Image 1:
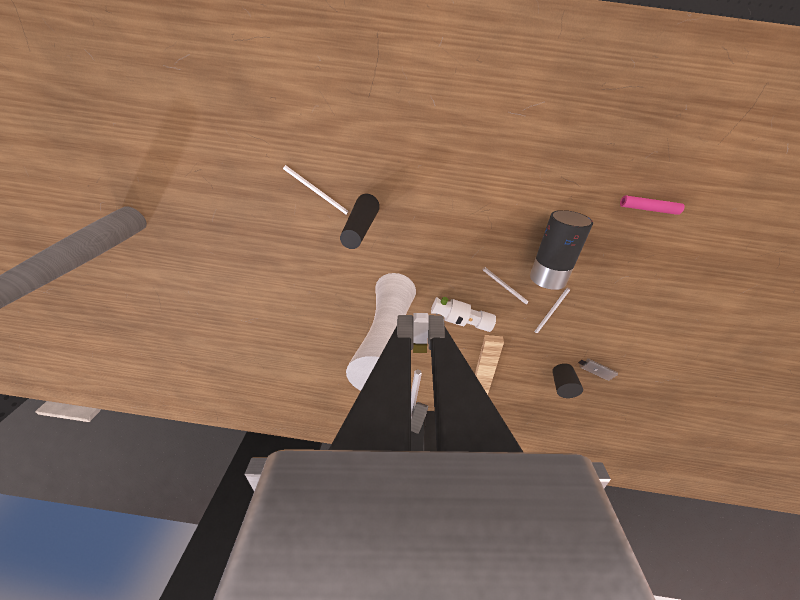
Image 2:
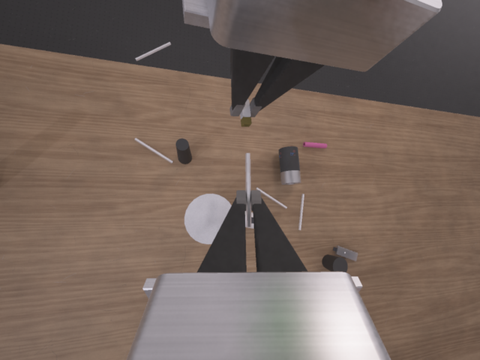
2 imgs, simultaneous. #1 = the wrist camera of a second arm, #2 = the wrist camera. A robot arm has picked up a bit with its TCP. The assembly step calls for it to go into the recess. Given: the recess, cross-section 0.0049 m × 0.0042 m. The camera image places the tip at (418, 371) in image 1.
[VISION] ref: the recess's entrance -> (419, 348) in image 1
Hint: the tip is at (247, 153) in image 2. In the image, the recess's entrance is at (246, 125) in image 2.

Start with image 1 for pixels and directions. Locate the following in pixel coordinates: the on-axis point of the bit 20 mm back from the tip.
(414, 391)
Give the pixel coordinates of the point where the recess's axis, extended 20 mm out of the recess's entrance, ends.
(418, 372)
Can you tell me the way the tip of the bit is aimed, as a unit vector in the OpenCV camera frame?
[0.10, -0.76, -0.64]
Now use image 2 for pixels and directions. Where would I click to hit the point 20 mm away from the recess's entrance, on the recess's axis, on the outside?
(248, 147)
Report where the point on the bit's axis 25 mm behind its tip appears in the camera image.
(248, 181)
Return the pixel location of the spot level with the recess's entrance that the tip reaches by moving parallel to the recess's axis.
(244, 127)
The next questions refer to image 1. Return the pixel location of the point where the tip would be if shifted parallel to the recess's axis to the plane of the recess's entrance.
(419, 343)
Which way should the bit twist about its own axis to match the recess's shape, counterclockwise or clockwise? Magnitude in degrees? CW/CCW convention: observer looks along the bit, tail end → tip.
Unclear from this view: somewhere between 29° clockwise and 11° counterclockwise. A closer look or another angle would help.
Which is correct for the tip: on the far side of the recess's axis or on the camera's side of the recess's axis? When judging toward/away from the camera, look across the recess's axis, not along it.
far side
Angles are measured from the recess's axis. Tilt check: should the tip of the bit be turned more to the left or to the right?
left
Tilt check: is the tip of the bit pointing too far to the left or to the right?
right
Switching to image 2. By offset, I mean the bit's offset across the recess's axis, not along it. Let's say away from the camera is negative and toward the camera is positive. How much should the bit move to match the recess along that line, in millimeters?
+3.7 mm
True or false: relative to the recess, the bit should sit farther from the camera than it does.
False
